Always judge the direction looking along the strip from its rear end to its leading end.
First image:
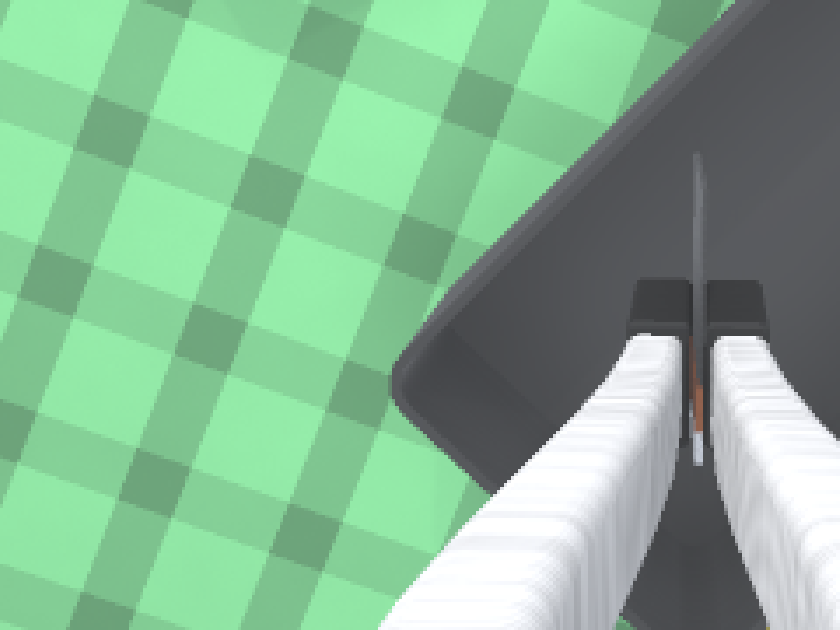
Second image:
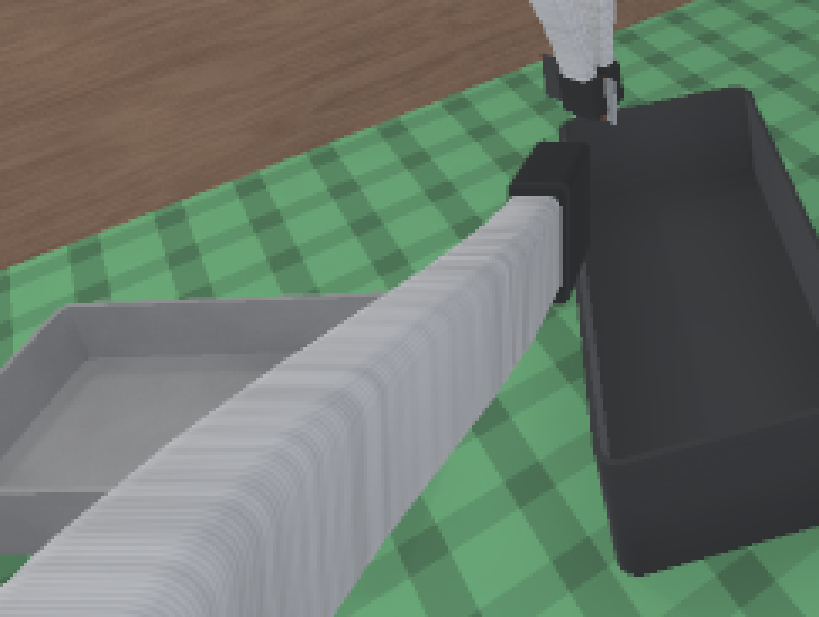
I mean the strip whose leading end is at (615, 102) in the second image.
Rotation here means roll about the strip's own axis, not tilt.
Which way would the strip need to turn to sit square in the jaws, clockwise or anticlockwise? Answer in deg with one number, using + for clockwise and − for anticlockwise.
+3.4
